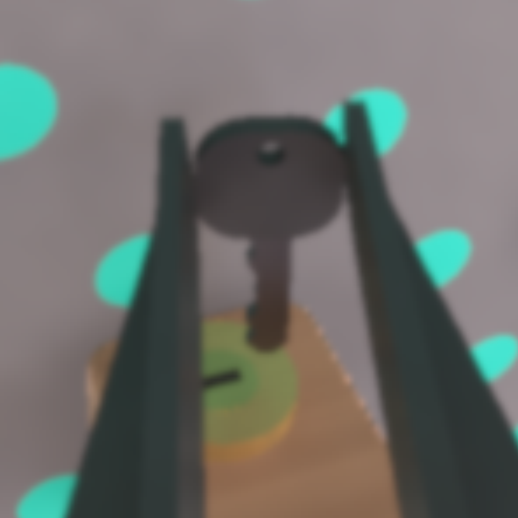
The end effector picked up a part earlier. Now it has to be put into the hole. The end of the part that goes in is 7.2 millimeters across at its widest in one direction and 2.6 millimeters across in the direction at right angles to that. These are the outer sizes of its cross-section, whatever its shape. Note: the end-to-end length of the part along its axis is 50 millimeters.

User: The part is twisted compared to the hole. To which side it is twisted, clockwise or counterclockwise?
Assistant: Clockwise
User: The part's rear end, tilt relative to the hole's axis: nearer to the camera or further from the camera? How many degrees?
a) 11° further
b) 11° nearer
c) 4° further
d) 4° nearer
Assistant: d
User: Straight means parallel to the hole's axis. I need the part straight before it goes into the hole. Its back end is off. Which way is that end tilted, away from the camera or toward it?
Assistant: Toward the camera.
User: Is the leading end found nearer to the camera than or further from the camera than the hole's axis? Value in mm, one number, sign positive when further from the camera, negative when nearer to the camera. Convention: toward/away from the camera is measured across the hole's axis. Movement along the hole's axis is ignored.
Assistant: 1.1
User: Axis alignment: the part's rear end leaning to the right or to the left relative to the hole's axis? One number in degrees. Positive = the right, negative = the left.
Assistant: -4
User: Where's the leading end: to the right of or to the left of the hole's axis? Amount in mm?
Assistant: Right, 7.0 mm
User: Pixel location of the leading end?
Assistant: [266, 347]
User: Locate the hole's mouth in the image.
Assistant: [220, 379]
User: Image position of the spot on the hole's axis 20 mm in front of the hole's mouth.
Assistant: [228, 298]
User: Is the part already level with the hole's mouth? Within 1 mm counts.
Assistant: No
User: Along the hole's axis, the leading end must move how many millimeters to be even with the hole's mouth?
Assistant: 8.1 mm
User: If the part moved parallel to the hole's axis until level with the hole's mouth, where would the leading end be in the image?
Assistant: [261, 379]
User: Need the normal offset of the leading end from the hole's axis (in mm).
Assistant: 7.1 mm
